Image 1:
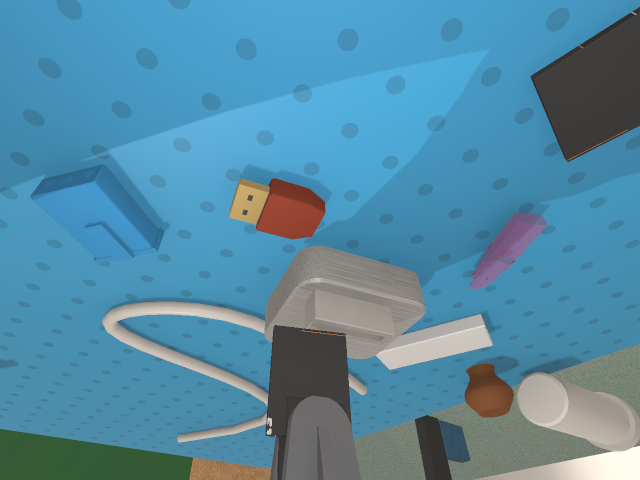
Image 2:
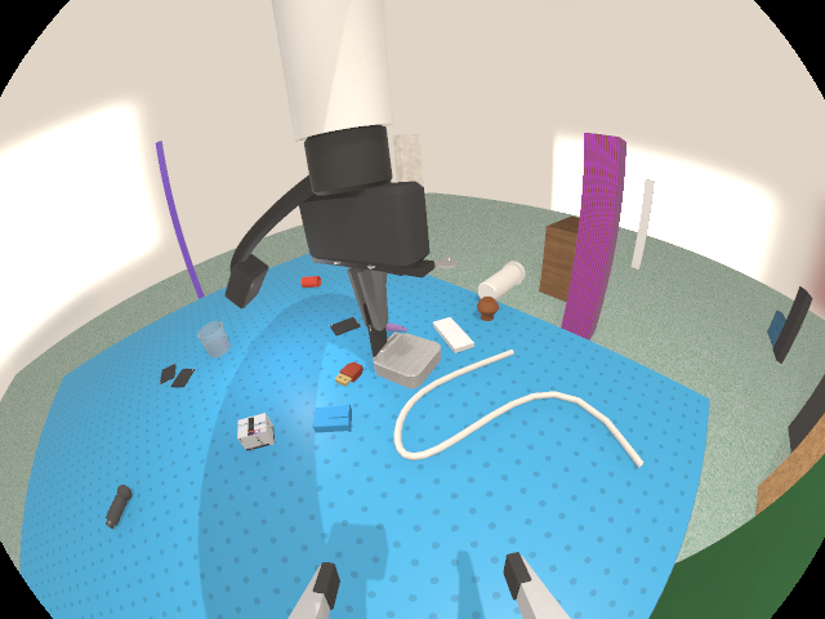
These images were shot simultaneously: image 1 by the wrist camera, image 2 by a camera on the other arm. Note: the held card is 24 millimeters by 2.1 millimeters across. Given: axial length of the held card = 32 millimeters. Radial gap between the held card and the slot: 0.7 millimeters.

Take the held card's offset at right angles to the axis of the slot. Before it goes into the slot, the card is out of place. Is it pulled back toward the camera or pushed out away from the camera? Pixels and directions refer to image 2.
Pulled back
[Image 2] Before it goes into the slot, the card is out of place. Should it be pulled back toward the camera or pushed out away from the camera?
Pushed out
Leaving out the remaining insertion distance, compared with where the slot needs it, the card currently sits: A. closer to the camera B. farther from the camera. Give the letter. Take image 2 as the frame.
A
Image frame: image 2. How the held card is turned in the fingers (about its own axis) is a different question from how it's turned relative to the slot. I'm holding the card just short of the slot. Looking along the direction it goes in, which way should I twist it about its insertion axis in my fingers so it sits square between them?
Clockwise
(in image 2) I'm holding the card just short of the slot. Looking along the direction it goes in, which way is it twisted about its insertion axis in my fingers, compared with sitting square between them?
Counterclockwise
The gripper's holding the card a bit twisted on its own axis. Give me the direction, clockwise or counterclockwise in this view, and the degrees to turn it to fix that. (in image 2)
Clockwise, 9°
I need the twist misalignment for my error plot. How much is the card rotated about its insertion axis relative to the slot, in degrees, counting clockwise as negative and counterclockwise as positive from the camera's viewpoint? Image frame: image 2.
9°
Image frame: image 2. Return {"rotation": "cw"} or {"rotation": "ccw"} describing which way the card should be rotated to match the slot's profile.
{"rotation": "cw"}
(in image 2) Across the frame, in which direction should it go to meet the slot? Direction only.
right
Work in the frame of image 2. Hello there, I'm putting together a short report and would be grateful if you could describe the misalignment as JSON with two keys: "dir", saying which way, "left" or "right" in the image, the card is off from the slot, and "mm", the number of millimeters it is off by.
{"dir": "left", "mm": 9.3}
